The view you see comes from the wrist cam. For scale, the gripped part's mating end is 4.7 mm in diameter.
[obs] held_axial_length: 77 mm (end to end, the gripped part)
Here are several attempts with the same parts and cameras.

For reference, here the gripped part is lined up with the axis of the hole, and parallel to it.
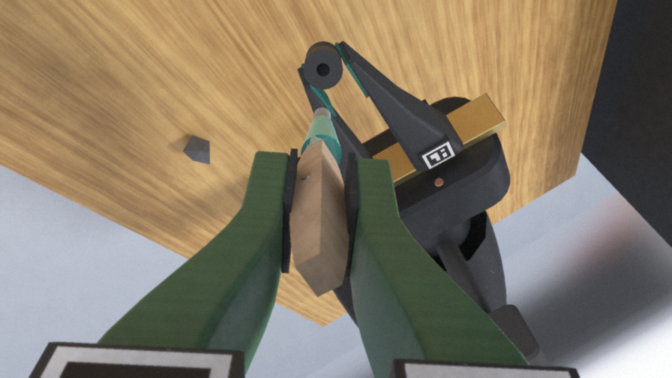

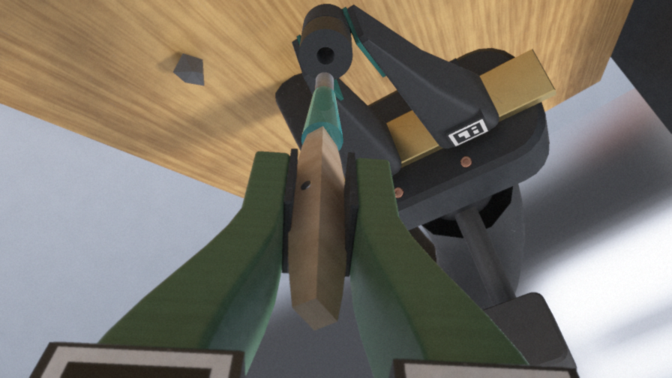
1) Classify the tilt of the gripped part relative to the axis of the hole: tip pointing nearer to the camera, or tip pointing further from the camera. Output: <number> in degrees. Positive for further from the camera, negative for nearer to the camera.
0.2
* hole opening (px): (325, 55)

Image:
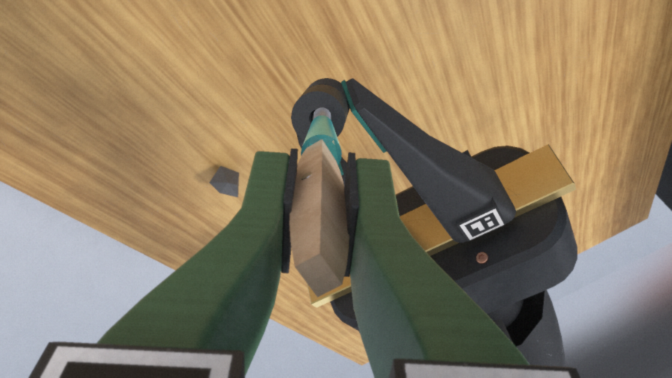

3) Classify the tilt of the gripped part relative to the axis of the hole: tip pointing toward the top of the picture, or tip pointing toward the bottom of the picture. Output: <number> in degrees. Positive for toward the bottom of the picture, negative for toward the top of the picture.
-2.5

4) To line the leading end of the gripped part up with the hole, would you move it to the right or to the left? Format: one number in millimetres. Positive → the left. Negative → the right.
1.9
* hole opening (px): (317, 118)

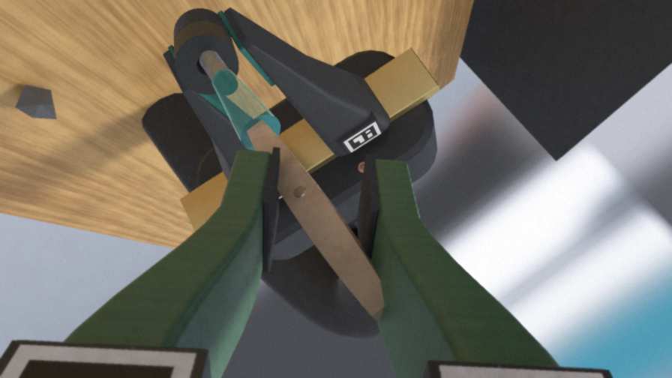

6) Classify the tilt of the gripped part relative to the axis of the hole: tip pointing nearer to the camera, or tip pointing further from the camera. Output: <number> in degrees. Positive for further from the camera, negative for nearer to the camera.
-12.3
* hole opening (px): (207, 65)

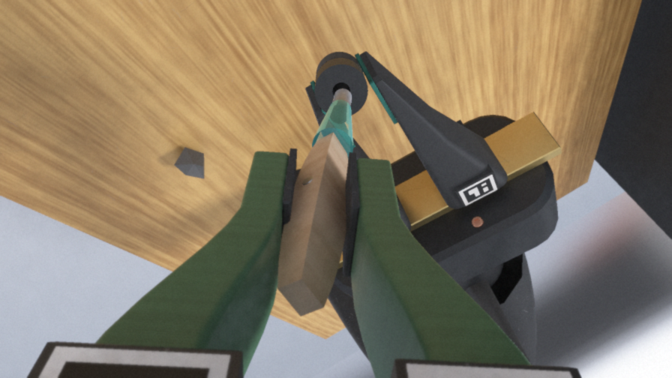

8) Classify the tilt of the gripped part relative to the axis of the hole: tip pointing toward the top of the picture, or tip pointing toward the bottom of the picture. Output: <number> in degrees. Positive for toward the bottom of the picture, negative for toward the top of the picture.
-6.8

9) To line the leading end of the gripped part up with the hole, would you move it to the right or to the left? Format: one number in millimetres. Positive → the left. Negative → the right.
0.1
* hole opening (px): (341, 91)

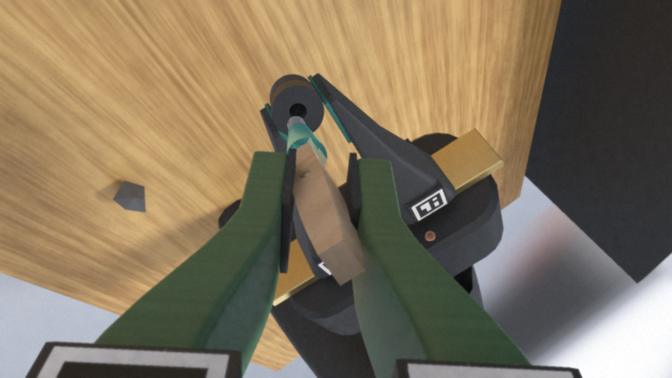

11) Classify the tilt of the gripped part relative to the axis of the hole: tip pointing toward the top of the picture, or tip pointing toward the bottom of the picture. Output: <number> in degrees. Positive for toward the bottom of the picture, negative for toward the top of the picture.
-0.2

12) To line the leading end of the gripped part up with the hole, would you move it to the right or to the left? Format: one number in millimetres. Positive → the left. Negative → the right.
-1.5
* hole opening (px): (298, 111)

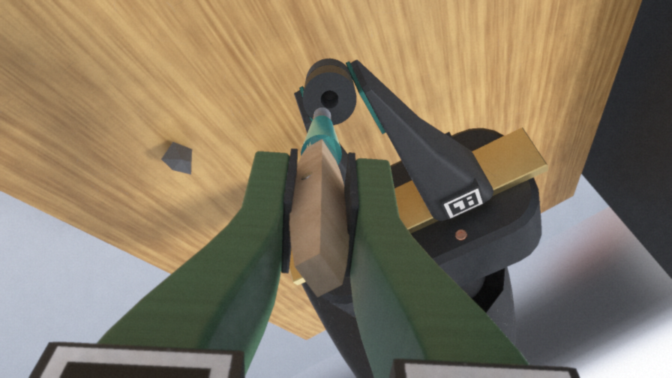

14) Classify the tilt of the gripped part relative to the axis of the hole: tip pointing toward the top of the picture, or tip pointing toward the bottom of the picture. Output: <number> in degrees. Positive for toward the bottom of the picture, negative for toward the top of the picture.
0.0

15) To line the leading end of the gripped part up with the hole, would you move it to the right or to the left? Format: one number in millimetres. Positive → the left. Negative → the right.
-2.1
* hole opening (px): (329, 99)

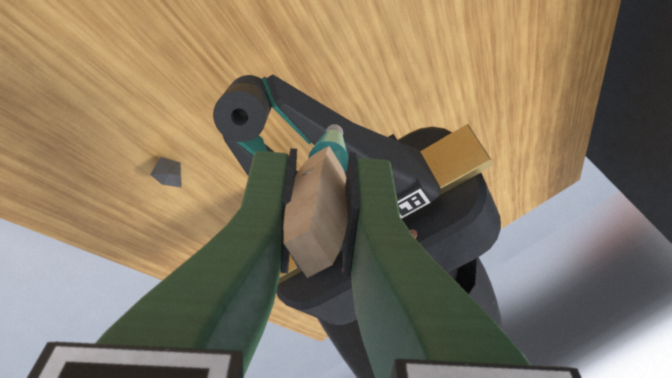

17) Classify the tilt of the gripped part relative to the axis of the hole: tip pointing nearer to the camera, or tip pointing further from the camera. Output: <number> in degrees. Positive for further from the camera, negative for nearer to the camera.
4.7

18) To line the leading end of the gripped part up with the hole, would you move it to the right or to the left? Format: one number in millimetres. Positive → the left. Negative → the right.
26.8
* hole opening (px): (239, 117)
